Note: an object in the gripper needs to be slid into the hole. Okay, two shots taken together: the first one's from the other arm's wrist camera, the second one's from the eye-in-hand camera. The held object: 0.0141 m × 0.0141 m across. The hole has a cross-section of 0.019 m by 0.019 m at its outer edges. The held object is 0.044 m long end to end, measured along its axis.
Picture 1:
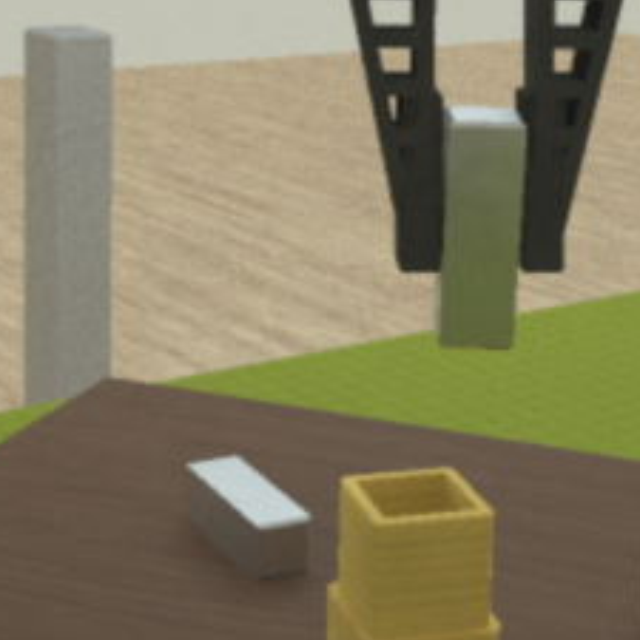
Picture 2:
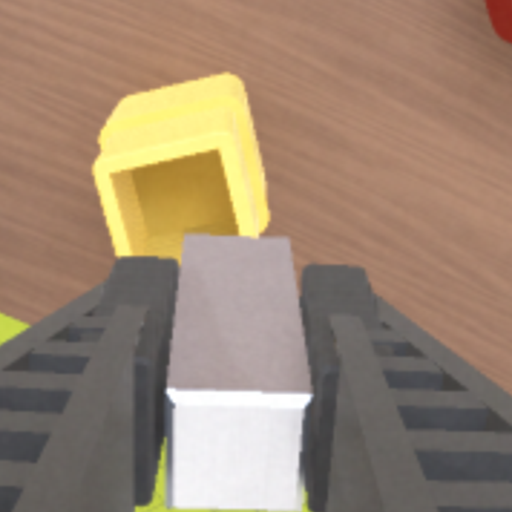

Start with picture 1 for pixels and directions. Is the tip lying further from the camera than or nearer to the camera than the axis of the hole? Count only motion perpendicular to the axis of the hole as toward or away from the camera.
further
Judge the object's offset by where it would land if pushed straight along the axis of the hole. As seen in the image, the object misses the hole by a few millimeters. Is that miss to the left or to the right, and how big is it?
To the right, 9.7 mm
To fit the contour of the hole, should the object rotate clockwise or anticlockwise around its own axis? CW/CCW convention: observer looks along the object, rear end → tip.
anticlockwise
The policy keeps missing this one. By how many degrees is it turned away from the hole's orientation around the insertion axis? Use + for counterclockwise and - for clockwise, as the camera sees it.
-15°
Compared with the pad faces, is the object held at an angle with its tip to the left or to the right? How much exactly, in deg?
left, 2 deg
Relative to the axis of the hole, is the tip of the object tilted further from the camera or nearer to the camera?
further
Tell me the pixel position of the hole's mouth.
(415, 494)
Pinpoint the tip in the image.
(471, 337)
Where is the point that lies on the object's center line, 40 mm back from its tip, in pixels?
(483, 133)
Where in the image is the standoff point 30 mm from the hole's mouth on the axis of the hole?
(420, 344)
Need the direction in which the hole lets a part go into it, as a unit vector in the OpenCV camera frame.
[-0.02, 0.99, 0.14]
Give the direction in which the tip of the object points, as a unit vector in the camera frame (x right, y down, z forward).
[-0.04, 0.98, 0.18]
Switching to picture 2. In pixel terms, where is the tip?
(234, 281)
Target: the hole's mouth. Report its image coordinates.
(177, 213)
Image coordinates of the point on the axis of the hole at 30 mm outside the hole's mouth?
(164, 276)
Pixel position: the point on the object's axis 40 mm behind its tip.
(236, 438)
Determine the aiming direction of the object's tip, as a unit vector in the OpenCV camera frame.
[0.00, -0.43, 0.90]
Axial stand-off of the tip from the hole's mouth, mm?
31.5 mm
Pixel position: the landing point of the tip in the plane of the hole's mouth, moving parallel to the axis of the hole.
(235, 214)
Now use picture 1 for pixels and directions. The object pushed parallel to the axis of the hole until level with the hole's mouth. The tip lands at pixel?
(466, 495)
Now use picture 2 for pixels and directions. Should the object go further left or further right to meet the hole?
left
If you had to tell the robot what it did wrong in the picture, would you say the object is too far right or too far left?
I'd say it's too far right.
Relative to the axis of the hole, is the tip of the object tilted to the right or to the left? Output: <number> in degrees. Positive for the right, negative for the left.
-1
